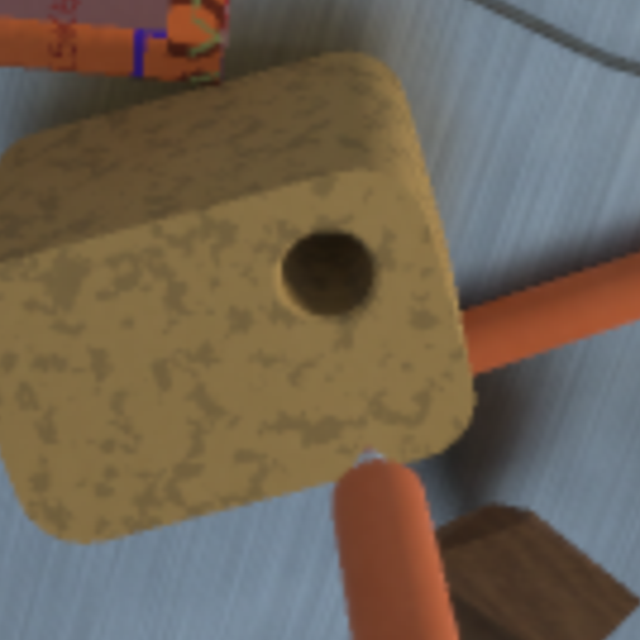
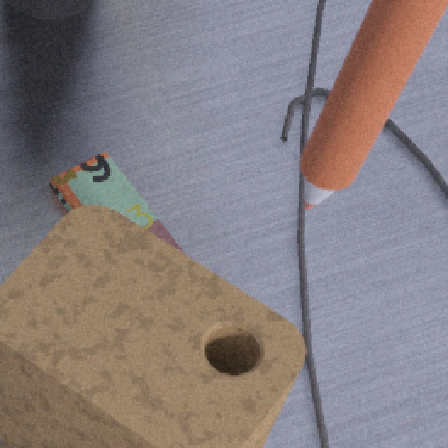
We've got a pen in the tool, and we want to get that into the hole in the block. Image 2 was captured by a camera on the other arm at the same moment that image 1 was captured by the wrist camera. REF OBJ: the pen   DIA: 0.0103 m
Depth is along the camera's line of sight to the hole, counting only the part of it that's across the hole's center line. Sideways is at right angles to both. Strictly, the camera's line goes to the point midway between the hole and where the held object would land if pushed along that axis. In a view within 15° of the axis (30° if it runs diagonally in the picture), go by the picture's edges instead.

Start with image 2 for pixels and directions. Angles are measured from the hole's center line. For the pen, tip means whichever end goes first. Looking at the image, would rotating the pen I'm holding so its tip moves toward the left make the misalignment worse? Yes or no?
Yes
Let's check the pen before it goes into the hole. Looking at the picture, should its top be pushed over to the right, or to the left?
Left
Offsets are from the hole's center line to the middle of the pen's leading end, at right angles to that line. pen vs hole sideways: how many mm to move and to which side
4 mm, left
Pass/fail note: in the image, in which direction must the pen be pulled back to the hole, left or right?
Left
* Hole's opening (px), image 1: [327, 276]
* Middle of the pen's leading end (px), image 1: [368, 450]
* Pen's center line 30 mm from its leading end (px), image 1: [393, 580]
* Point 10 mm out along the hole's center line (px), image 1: [329, 307]
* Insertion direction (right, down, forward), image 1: [-0.07, -0.46, 0.89]
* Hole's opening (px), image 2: [232, 348]
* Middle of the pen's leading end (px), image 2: [307, 207]
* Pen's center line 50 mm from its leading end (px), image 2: [404, 12]
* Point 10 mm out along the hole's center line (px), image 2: [241, 325]
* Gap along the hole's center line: 55 mm
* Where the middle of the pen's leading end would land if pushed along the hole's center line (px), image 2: [249, 353]
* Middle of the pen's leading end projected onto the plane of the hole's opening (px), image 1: [351, 260]
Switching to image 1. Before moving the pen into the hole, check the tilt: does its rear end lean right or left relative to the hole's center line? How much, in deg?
Right, 3 deg
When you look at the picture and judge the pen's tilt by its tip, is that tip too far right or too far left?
The tip is too far left.
